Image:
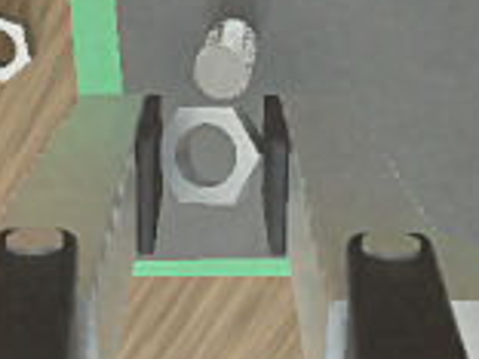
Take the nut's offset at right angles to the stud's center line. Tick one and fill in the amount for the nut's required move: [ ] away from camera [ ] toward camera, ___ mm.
Toward camera, 10.4 mm

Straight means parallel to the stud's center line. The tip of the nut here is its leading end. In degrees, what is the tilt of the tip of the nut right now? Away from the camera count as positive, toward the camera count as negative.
+10°

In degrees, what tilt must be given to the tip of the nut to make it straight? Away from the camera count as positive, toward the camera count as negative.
-10°

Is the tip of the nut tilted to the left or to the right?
The tip is tilted to the right.
